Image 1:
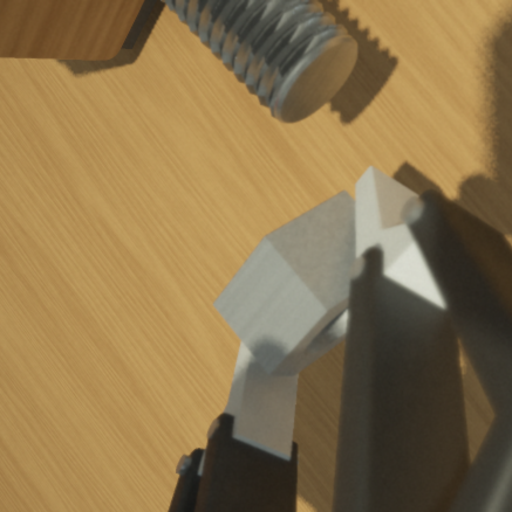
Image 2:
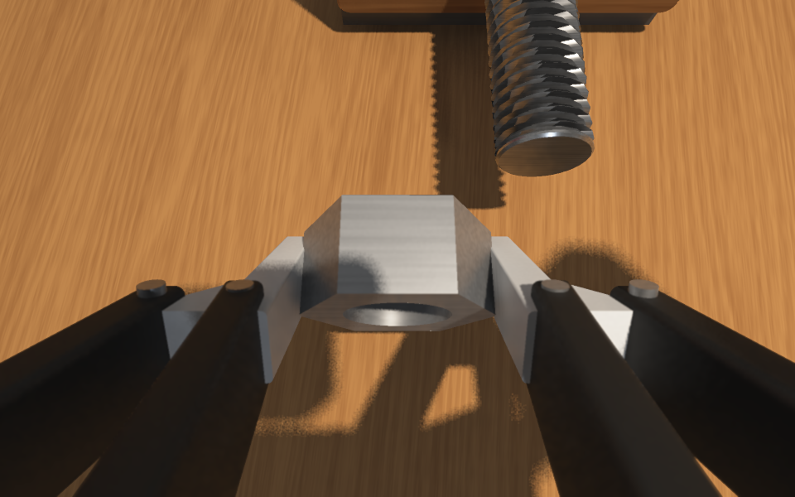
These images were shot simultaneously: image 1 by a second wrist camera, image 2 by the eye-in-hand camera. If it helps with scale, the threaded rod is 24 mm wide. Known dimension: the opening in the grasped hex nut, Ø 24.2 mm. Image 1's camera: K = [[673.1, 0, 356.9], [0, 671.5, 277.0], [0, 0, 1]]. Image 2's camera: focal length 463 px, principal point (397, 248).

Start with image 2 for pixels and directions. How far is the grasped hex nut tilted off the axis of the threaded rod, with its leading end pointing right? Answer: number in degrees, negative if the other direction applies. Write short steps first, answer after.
Leading end at (397, 230)
20 mm back along its center line: (397, 313)
If it were straight, that would be at (397, 315)
The difference has a component of 1.2 px right
At about 4.39 px/mm, that's 1.2 / 4.39 = 0.3 mm
Its rear end leans asin(0.3 / 20) = 1° that way, so its leading end points left
=> -1

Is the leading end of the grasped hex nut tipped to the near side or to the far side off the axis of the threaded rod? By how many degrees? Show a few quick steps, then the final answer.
If it were straight, the grasped hex nut would be seen about 72° from end-on
It's seen about 68° from end-on
Its rear end leans 72 - 68 = 4° to the near side, so its leading end points to the far side
=> Far side, 4 degrees

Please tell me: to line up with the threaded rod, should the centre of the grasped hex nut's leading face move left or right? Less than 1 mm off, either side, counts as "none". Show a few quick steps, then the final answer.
Leading end at (397, 230), threaded rod at (544, 158)
Gap along the axis ≈ 18.0 mm
Pushed straight on, it lands at (397, 161)
Its miss has a component of 146.5 px left
Scale that way ≈ 4.12 px/mm
Offset = 146.5 / 4.12 = 35.6 mm
=> Right

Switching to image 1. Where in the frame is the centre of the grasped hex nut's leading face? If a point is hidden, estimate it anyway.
(290, 255)

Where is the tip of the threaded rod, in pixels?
(319, 84)

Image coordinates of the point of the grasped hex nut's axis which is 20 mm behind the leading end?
(344, 319)

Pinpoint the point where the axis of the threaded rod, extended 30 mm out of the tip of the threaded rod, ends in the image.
(418, 183)

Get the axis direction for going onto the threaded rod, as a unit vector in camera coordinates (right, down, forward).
[-0.68, -0.72, 0.14]

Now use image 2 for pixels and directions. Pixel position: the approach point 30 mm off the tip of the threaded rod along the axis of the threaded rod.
(555, 278)

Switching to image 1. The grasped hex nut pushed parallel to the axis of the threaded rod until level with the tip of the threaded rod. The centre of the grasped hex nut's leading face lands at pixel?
(240, 201)
